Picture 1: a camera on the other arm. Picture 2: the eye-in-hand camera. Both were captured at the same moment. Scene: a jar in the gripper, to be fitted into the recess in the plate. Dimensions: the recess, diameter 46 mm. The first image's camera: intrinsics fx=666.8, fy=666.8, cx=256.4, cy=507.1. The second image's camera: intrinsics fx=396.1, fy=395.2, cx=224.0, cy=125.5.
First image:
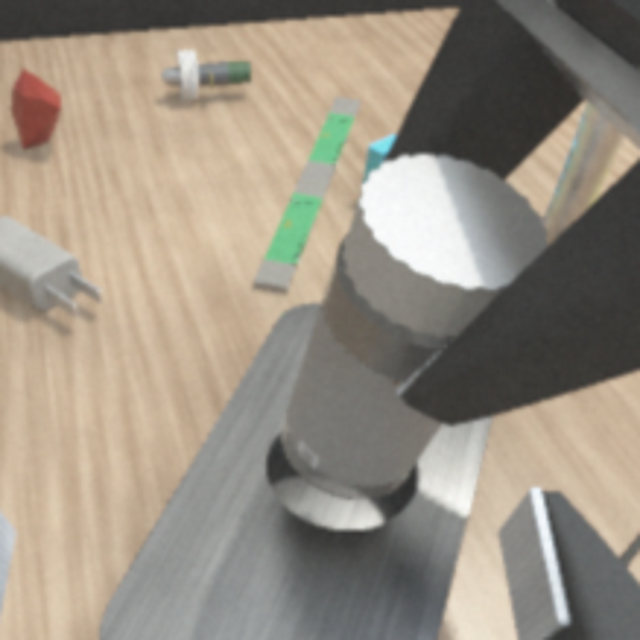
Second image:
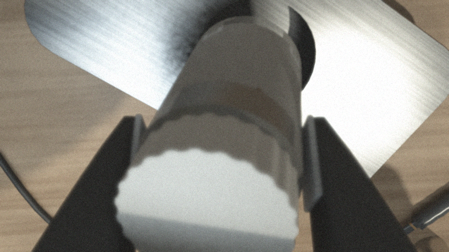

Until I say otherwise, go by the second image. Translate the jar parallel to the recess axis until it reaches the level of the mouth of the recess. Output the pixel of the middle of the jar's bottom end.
[244, 55]

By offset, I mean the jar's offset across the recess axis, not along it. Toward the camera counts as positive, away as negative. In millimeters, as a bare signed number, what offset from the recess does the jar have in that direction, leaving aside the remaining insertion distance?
3

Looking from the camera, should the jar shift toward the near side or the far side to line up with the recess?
Far side

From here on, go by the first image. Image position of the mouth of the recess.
[342, 466]

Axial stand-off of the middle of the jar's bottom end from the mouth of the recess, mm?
15 mm

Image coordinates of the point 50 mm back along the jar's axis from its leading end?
[409, 313]

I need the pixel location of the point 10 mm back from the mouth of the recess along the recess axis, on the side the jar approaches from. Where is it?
[346, 443]

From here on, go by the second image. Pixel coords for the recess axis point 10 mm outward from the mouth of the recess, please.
[258, 68]

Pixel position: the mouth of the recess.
[256, 59]

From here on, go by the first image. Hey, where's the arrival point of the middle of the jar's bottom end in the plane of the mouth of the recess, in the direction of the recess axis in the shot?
[339, 478]

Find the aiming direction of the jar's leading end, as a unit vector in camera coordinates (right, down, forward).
[-0.15, 0.47, 0.87]

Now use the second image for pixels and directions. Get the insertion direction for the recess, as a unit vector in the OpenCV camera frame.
[-0.01, -0.45, 0.89]

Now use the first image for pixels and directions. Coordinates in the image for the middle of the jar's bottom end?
[346, 444]

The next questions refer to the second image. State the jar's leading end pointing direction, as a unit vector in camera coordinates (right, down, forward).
[0.16, -0.53, 0.83]

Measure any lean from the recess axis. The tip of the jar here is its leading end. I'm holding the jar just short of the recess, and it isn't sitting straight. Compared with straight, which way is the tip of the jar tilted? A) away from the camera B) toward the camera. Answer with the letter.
B

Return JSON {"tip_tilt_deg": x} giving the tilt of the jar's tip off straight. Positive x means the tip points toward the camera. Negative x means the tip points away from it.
{"tip_tilt_deg": 3.4}

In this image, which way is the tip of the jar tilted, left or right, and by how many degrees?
Right, 10.5 degrees

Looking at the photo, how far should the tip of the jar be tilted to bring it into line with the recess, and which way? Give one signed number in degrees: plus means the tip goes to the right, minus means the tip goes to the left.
-10.5°

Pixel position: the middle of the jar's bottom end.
[246, 67]

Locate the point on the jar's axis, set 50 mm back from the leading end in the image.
[223, 151]
